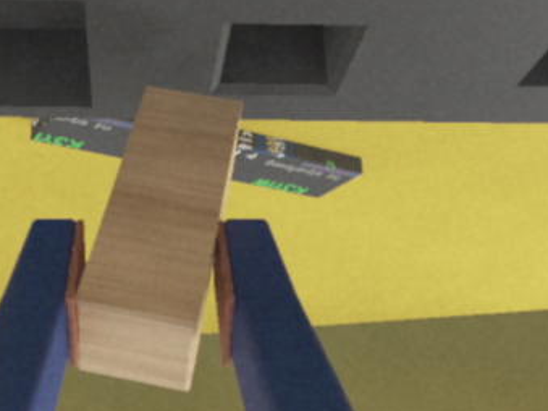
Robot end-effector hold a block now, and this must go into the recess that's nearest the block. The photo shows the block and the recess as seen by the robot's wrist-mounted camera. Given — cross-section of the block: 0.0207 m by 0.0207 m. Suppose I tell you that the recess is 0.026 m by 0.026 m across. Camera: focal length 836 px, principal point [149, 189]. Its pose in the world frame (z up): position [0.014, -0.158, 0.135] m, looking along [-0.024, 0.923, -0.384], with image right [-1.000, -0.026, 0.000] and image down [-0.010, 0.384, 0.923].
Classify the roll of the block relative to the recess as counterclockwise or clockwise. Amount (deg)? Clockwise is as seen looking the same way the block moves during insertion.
Counterclockwise, 1.5°
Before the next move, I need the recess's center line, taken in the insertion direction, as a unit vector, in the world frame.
[0.00, 0.00, -1.00]
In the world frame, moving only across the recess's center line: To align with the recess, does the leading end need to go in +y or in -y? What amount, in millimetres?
-y, 5.6 mm
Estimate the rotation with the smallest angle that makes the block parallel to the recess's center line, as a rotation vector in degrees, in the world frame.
[-22, -12, 0]
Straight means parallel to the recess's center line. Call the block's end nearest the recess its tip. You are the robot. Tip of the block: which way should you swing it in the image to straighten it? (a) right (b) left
b
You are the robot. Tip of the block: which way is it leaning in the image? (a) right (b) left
a
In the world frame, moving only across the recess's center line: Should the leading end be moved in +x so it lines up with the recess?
No
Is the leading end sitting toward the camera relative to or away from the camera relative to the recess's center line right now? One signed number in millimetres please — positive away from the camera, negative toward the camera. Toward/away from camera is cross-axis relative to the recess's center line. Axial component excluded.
2.6
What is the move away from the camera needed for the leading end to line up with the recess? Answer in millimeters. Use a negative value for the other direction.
-2.6
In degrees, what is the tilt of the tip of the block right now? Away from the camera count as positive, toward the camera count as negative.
+23.6°
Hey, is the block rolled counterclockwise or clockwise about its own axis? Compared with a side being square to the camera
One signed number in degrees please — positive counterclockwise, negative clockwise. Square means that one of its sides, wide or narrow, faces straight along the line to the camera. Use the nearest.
6.7
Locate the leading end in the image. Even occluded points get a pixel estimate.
[191, 128]
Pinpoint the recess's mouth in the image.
[283, 62]
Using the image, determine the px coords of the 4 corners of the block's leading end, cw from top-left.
[150, 87], [239, 101], [229, 167], [146, 153]
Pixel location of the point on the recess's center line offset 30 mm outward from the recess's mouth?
[292, 187]
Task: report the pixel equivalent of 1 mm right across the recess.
4.6
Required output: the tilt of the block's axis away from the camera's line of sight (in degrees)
41.4°
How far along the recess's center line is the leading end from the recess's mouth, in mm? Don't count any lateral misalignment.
13.8 mm
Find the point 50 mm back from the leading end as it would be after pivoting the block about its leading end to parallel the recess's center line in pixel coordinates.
[195, 354]
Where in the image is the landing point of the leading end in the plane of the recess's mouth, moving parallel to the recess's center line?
[189, 74]
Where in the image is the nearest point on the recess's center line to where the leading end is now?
[287, 117]
